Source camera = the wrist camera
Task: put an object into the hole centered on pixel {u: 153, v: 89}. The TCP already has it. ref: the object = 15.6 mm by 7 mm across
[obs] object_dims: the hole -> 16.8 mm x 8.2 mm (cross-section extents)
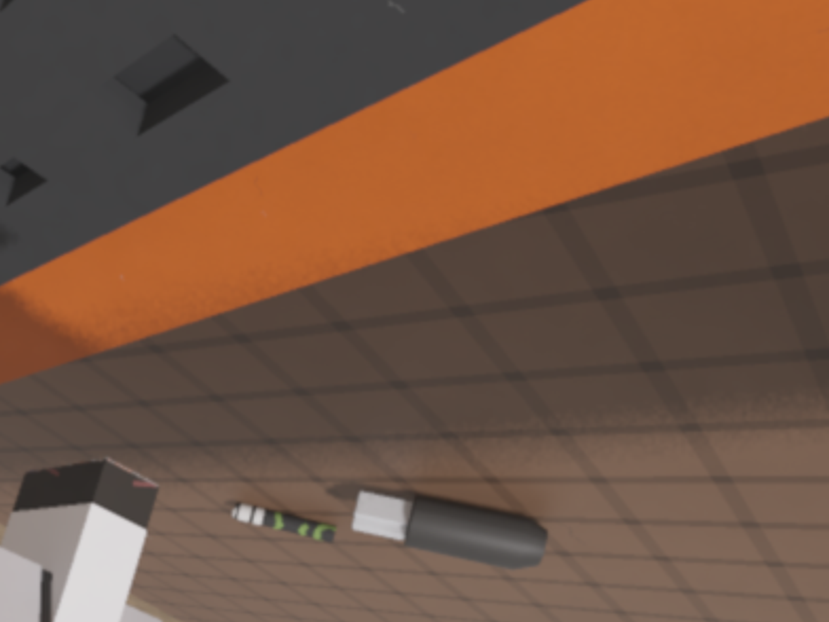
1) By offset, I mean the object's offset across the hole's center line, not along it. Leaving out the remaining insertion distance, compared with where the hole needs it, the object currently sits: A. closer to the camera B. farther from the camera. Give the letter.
B
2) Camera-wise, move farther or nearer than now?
Nearer
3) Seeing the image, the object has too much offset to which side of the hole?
The right
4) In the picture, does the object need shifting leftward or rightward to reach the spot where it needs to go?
It needs shifting leftward.
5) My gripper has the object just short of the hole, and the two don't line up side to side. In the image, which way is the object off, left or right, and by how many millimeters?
Right, 6.6 mm
